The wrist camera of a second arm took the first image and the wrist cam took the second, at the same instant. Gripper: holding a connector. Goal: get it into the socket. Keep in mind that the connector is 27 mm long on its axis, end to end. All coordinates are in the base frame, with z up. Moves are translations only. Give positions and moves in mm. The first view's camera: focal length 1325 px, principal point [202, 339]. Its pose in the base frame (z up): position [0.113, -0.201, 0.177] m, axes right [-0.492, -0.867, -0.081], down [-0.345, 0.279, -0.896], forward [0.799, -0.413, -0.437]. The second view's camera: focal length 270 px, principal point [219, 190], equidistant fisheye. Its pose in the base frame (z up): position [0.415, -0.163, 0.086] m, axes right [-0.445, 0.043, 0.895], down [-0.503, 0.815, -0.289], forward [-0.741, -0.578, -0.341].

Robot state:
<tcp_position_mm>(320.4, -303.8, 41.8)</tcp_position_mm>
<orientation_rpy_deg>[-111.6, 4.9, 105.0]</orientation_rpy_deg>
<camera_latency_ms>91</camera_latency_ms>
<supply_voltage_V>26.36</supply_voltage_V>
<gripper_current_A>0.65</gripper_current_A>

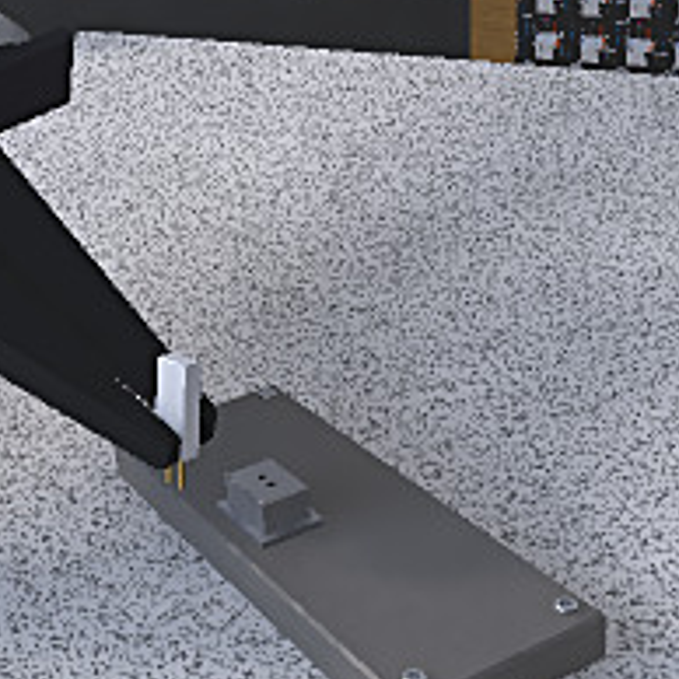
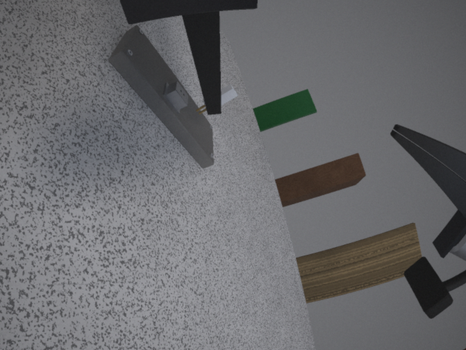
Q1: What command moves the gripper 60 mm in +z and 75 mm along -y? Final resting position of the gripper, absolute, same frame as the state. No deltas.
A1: (320.4, -378.8, 101.8)
